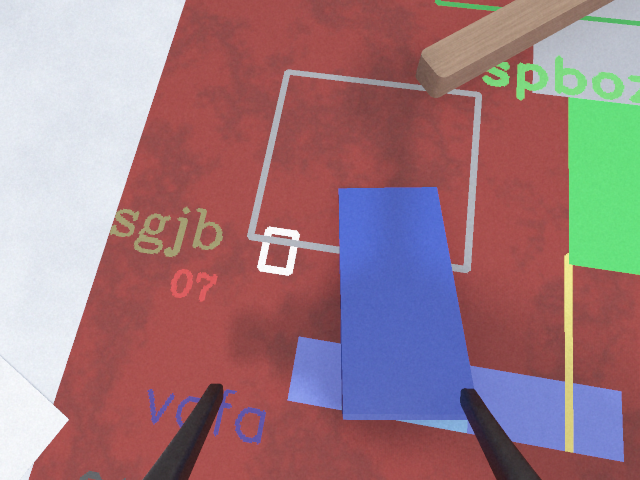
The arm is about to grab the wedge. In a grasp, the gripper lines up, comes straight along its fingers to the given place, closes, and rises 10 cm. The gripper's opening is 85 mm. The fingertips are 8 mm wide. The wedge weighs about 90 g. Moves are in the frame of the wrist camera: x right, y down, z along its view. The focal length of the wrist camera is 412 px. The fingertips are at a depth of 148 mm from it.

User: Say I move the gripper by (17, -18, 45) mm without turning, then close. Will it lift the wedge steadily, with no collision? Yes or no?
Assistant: Yes

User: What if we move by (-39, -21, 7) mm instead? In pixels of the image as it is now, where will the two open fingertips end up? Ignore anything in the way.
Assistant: (123, 330) and (348, 333)

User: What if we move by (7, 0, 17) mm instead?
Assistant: (249, 376) and (462, 380)

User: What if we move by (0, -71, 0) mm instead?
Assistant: (223, 195) and (460, 196)

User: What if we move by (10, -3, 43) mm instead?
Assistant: (266, 350) and (450, 353)

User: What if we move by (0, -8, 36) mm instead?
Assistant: (242, 343) and (432, 346)
